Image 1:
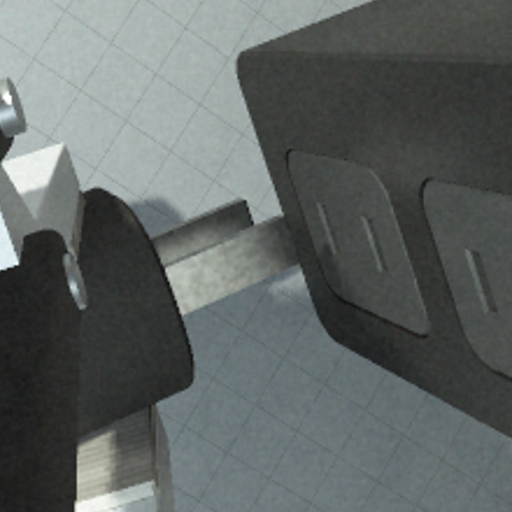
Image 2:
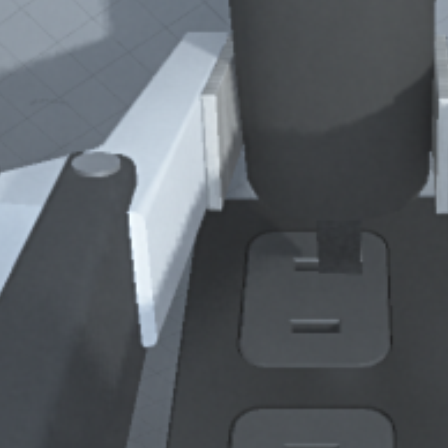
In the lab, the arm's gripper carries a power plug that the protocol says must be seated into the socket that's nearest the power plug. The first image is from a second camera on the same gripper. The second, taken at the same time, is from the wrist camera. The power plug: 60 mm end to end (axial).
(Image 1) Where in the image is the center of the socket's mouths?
(351, 238)
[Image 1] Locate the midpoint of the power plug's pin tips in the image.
(270, 228)
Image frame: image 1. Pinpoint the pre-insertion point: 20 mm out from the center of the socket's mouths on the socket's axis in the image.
(214, 299)
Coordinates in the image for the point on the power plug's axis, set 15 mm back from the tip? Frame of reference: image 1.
(167, 272)
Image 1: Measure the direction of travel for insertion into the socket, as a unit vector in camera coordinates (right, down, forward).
[0.91, -0.34, 0.24]
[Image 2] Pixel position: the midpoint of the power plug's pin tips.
(342, 240)
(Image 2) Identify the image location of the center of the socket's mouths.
(315, 294)
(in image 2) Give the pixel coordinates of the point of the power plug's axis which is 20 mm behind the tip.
(338, 144)
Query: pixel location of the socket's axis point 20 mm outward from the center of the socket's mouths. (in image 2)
(309, 206)
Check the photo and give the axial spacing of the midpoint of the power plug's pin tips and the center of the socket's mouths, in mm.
8.7
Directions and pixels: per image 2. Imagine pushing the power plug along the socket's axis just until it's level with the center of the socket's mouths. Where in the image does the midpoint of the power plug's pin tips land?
(344, 277)
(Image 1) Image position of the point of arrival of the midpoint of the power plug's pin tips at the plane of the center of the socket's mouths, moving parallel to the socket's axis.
(328, 203)
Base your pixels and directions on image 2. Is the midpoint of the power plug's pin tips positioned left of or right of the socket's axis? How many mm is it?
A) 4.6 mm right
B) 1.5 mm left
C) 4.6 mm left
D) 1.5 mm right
A
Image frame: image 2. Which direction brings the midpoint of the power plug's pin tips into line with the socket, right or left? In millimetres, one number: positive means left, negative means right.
4.6
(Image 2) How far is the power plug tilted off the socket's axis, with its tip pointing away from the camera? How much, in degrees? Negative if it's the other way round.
0
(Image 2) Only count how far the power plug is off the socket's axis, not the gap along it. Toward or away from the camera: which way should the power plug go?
Toward the camera
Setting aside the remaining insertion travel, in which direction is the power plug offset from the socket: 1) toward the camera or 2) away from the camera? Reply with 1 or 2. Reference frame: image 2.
2
